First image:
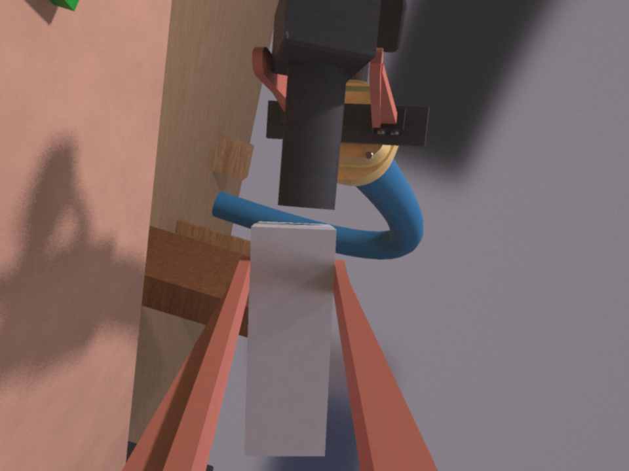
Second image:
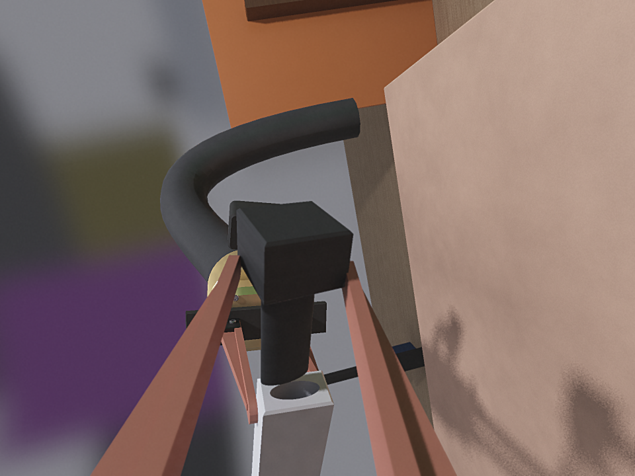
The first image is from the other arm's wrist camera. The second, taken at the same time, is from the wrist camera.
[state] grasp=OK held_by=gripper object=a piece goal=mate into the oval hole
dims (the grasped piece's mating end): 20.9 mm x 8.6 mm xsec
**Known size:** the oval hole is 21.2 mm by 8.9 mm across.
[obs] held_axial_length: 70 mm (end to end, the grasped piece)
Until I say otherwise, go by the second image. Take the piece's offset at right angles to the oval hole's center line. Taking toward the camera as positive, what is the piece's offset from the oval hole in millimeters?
-2 mm
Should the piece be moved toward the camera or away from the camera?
toward the camera
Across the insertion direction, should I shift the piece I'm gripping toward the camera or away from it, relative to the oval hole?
I should shift it toward the camera.
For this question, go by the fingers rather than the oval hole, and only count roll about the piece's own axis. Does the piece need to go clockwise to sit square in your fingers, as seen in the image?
Yes
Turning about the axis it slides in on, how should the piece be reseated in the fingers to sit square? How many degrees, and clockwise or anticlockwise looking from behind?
24 degrees clockwise
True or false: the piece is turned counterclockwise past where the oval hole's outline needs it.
True
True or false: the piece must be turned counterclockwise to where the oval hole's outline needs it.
False
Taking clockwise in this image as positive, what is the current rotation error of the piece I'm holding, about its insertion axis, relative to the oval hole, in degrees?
-11°
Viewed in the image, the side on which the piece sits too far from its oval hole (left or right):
Left
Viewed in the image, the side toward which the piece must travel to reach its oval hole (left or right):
Right
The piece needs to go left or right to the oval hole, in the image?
Right
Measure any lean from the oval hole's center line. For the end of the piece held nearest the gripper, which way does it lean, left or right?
left
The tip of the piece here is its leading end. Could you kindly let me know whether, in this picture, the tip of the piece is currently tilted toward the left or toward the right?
The tip is tilted toward the right.
